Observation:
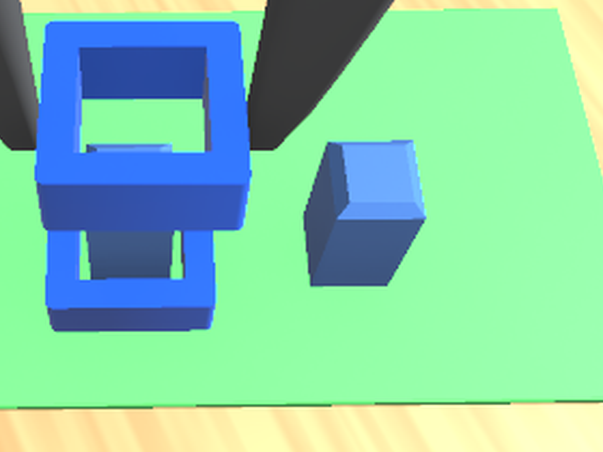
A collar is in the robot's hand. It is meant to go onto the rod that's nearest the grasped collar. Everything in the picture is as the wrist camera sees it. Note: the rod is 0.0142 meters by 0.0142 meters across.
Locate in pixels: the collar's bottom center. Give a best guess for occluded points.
[142, 148]
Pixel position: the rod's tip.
[129, 176]
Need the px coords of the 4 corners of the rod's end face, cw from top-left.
[97, 148], [160, 147], [162, 204], [96, 205]
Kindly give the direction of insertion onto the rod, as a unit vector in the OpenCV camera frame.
[0.00, 0.50, 0.87]
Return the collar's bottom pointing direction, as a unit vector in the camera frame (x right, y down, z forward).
[0.00, 0.59, 0.81]
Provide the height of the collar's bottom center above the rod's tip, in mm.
8.8 mm
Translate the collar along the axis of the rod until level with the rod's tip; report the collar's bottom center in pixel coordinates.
[142, 175]
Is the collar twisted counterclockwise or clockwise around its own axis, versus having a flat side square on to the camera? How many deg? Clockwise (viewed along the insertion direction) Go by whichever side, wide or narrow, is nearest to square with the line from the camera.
Counterclockwise, 0.3°
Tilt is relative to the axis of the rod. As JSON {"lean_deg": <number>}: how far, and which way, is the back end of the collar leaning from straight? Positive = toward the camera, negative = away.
{"lean_deg": -6.1}
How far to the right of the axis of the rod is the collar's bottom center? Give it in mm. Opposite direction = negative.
2.1
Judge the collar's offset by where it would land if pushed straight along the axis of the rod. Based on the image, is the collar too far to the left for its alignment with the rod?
No
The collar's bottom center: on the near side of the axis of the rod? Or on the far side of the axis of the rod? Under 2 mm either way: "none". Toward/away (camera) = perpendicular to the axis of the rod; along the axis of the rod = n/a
none
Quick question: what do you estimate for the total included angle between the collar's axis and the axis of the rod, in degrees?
6.1°
